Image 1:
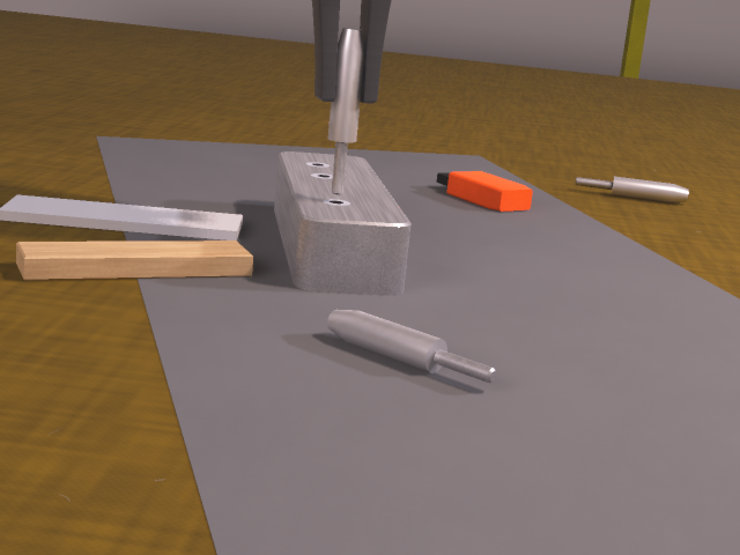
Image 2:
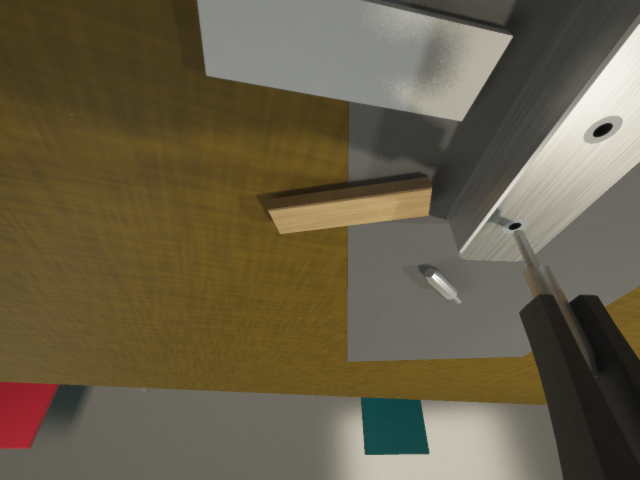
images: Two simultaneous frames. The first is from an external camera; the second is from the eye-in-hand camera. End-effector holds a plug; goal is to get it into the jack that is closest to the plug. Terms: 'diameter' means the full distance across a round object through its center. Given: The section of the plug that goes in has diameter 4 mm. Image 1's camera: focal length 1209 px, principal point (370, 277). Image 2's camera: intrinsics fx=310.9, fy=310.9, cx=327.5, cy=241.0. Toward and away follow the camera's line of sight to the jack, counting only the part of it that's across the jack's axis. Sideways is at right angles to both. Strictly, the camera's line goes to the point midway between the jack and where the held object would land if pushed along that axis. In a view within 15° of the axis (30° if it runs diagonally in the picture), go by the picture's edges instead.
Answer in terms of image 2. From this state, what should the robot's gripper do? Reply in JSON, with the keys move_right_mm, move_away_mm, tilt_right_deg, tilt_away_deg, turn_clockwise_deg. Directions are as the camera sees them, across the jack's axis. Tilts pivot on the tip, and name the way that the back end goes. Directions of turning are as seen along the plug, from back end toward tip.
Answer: {"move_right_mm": 0.0, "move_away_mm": 0.1, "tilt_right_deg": 0, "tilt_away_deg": 0, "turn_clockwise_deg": 0}
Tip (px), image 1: (337, 193)
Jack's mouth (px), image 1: (336, 202)
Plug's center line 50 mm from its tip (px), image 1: (351, 41)
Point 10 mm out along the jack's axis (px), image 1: (339, 172)
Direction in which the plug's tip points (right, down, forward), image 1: [-0.10, 0.96, 0.26]
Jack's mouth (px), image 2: (514, 226)
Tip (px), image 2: (517, 232)
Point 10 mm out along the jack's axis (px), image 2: (524, 246)
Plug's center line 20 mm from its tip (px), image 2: (538, 276)
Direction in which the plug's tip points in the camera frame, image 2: [-0.02, -0.81, 0.58]
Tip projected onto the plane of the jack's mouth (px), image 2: (514, 226)
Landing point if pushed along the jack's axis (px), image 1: (336, 202)
